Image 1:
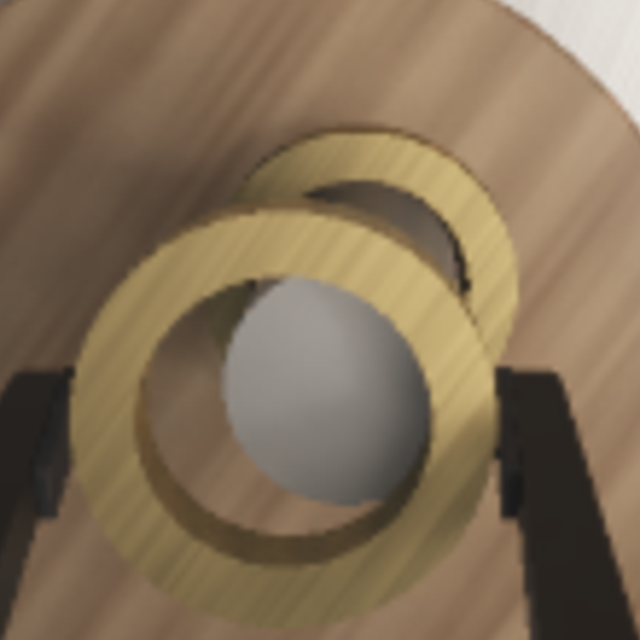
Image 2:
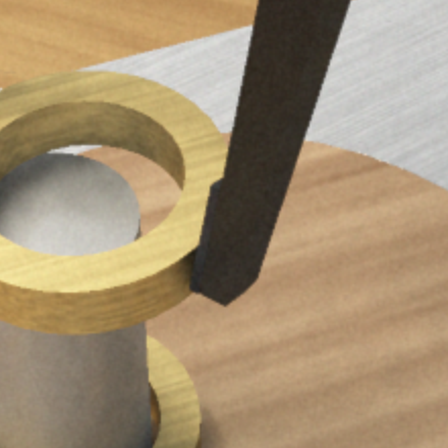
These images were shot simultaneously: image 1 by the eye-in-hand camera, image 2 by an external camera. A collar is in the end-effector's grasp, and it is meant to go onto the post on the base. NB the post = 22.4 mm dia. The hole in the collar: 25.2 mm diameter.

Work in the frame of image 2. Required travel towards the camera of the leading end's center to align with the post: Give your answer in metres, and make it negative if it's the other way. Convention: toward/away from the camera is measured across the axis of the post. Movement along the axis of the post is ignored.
-0.0030
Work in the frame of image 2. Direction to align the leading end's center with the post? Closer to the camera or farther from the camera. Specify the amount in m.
0.0030 m farther
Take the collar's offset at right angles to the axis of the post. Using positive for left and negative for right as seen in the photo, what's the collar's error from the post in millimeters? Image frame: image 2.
-4.2 mm
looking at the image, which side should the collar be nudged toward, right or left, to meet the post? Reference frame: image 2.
left
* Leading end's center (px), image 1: [289, 398]
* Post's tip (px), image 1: [347, 385]
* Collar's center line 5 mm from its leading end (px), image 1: [285, 414]
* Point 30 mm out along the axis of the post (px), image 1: [332, 501]
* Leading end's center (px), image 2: [83, 219]
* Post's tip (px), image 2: [48, 217]
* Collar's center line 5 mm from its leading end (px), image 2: [80, 191]
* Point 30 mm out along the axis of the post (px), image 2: [30, 34]
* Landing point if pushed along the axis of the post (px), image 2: [84, 232]
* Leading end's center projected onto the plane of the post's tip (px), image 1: [291, 390]
